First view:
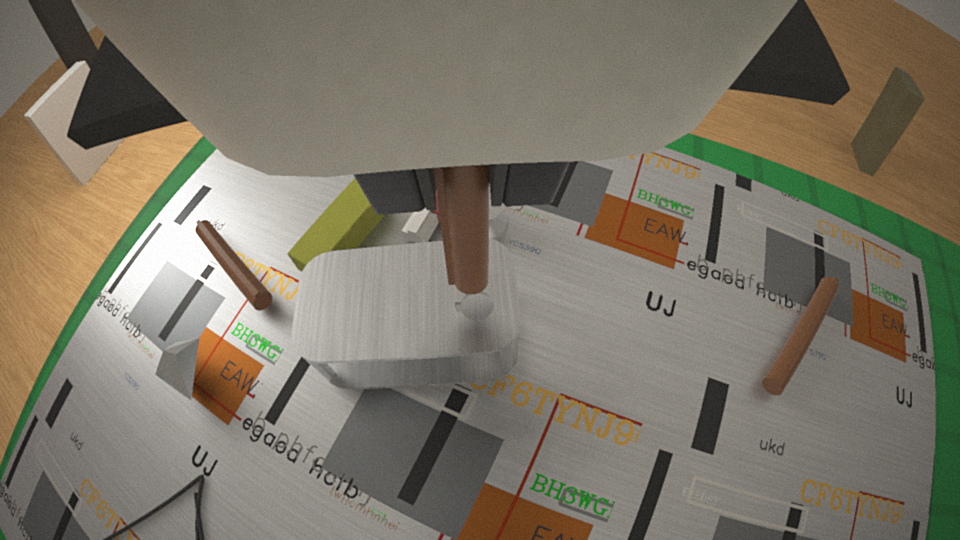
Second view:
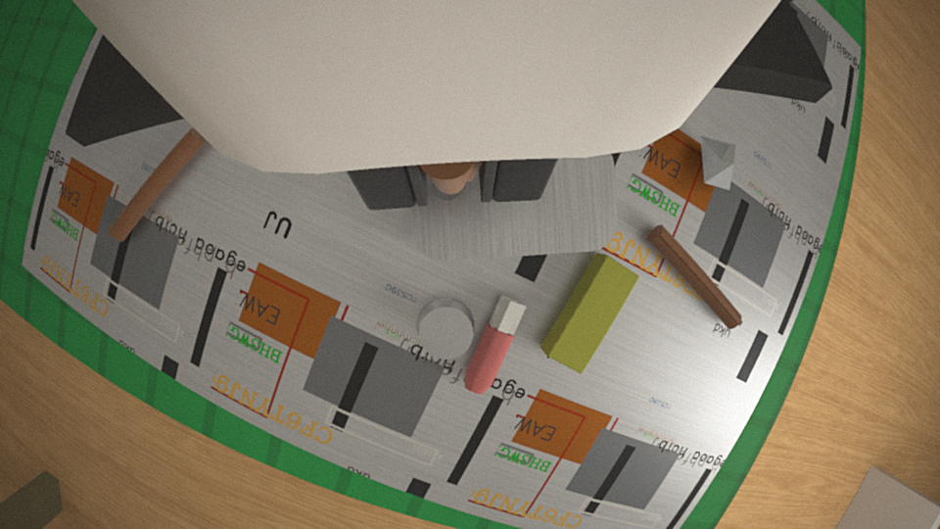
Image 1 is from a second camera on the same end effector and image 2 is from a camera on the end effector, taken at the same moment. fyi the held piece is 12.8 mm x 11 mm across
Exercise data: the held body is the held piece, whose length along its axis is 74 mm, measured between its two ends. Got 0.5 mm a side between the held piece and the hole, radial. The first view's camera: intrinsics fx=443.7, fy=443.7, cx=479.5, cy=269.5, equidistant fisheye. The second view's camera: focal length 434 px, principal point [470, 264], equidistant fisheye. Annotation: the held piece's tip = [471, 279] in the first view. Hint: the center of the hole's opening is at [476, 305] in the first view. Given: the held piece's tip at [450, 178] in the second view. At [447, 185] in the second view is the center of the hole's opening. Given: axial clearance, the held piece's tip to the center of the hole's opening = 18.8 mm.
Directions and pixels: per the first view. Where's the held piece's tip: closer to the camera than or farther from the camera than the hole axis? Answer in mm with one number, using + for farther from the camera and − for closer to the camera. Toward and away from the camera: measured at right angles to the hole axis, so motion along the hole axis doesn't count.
-0.7

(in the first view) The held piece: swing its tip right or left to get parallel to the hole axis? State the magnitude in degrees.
right, 2 degrees

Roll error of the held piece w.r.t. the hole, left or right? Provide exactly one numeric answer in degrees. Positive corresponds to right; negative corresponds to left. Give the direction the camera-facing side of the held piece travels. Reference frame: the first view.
0

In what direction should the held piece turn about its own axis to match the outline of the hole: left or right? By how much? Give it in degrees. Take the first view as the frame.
0 degrees

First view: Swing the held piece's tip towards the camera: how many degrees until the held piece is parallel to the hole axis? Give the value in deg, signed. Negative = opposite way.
-1
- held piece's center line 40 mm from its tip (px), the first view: [466, 191]
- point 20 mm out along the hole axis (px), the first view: [473, 275]
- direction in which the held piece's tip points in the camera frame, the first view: [0.01, 0.56, 0.83]
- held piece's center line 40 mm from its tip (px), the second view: [448, 167]
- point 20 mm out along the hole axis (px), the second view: [448, 180]
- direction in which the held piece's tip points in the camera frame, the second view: [-0.04, -0.13, 0.99]
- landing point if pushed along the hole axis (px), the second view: [448, 183]
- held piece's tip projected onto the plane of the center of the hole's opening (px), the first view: [474, 307]
